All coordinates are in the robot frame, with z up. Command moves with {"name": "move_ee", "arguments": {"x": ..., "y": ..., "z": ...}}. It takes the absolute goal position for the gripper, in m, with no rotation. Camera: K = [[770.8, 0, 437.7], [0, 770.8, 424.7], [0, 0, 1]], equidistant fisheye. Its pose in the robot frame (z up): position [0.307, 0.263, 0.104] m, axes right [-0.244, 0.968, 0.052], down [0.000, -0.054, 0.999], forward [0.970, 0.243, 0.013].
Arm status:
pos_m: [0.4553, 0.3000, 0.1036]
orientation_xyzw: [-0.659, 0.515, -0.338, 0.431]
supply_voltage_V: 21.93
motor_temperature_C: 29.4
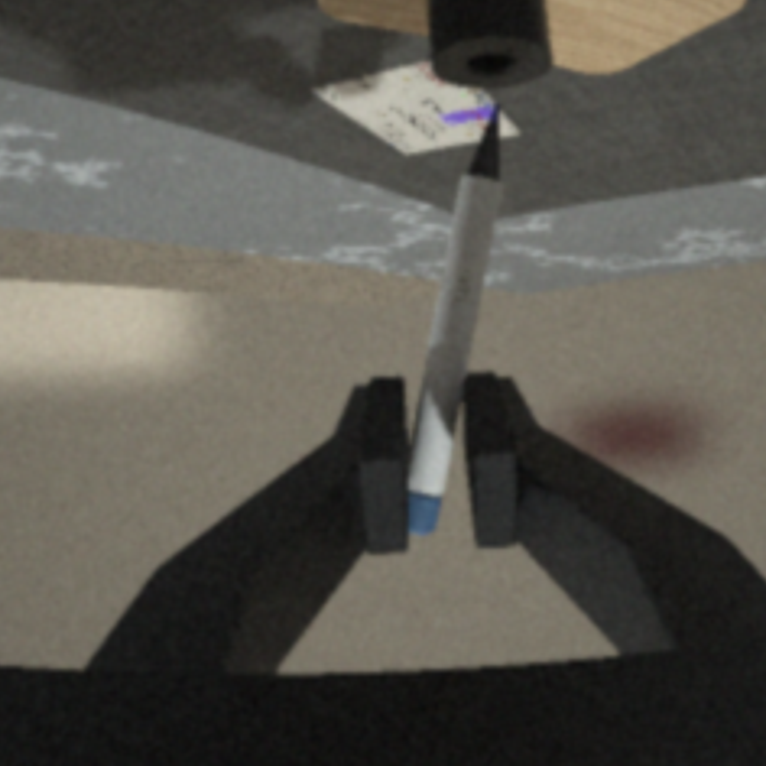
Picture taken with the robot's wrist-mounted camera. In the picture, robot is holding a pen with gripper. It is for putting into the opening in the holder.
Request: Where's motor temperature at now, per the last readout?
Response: 29.4 C
